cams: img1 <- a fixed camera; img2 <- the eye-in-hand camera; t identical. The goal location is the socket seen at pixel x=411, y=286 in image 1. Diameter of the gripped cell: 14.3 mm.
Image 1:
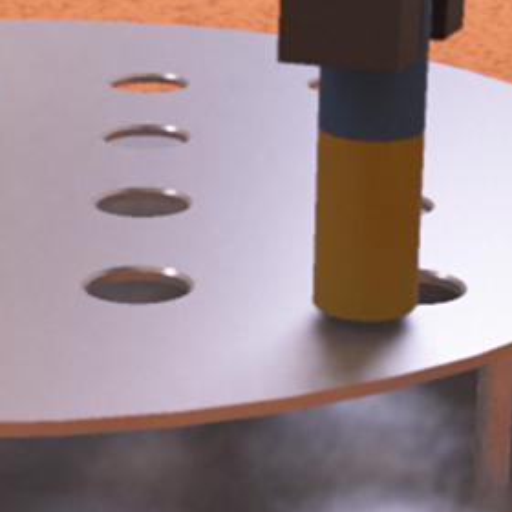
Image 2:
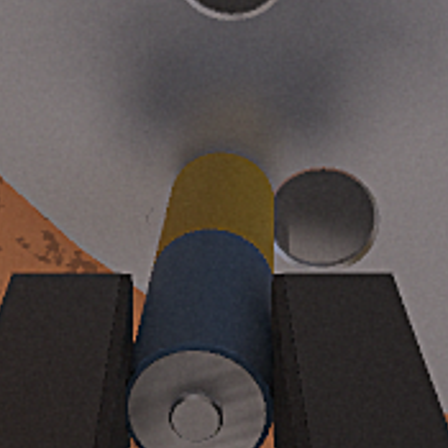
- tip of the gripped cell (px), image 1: (364, 304)
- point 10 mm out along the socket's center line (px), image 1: (414, 218)
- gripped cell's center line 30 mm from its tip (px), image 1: (372, 90)
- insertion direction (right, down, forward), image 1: [-0.02, 0.95, 0.31]
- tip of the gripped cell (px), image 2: (222, 200)
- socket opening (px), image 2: (321, 220)
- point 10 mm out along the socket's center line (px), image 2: (324, 252)
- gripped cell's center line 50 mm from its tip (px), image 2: (196, 411)
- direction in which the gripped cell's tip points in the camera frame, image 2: [0.07, -0.29, 0.95]
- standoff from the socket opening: 2 mm
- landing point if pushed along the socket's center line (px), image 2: (222, 195)
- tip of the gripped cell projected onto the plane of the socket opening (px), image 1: (364, 315)
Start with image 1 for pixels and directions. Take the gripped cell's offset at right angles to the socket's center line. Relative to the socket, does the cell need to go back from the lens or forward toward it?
Back from the lens, 13 mm.
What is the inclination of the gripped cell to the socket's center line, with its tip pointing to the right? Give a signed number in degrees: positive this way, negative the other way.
0
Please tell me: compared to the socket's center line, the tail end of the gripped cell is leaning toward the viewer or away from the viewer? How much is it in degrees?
0°
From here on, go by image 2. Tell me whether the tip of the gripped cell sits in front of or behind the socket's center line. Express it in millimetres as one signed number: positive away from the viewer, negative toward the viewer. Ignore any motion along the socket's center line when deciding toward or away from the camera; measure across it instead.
-4
